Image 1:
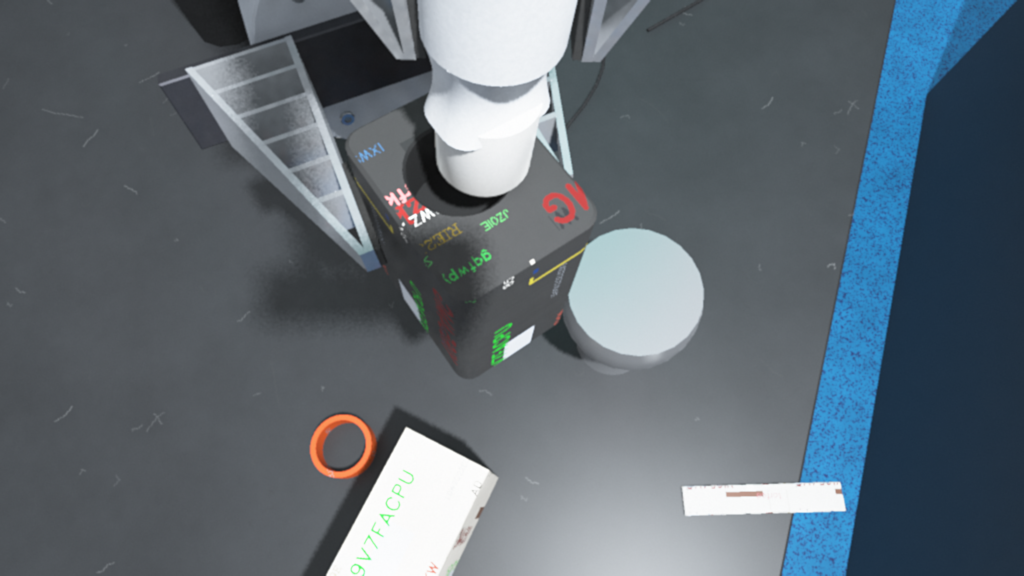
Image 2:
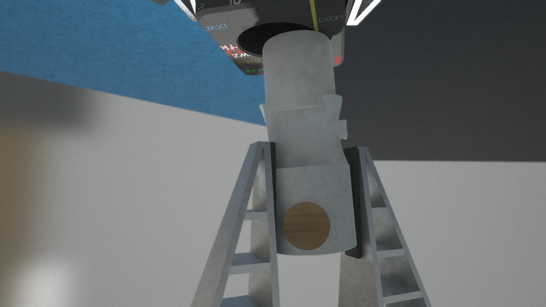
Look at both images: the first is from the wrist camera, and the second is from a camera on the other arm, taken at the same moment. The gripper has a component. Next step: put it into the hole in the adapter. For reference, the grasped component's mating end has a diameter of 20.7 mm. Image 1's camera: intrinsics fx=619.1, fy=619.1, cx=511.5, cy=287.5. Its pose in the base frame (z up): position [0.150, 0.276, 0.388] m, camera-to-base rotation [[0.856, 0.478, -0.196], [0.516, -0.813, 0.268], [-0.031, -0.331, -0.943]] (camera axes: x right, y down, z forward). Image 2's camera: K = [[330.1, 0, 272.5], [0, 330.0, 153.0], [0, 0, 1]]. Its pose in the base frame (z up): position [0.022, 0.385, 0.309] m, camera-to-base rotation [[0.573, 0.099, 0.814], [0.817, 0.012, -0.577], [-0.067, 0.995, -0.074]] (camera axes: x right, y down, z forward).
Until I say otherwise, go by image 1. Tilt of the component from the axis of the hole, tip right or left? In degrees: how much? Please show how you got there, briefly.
Tip at [483, 158]
30 mm back along its center line: [491, 59]
If it were straight, that would be at [485, 59]
The difference has a component of 6.3 px right
At about 5.68 px/mm, that's 6.3 / 5.68 = 1.1 mm
Its rear end leans asin(1.1 / 30) = 2° that way, so its tip points left
=> 2° left

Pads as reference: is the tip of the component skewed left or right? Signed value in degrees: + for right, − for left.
-4

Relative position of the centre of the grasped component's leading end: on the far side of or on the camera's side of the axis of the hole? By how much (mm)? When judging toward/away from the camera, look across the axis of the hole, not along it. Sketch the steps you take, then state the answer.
Image 1: tip at [483, 158], hole at [458, 167]
Image 2: tip at [296, 45], hole at [277, 42]
Let g be the gap along the axis, d the offset away from image 1's camera, and s the offset to the right in image 1
s ≈ 5.4 mm
In image 1 it looks 1.8 mm out along the axis: 0.56 g + 0.83 d - 0.03 s = 1.8
In image 2 it looks 1.0 mm out along the axis: 0.91 g - 0.37 d + 0.17 s = 1.0
Solving: g = 0.8 mm, d = 1.8 mm
=> 1.8 mm to the far side

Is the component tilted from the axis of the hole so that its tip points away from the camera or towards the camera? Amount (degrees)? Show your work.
If it were straight, the component would be seen about 35° from end-on
It's seen about 35° from end-on
Its rear end leans 35 - 35 = 0°
=> 0°

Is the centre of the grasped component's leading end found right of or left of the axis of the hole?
right

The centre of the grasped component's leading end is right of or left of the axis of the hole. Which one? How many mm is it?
5.4 mm right
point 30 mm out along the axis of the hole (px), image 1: [454, 70]
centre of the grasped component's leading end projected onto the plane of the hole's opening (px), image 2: [296, 42]
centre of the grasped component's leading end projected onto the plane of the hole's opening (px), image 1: [483, 160]
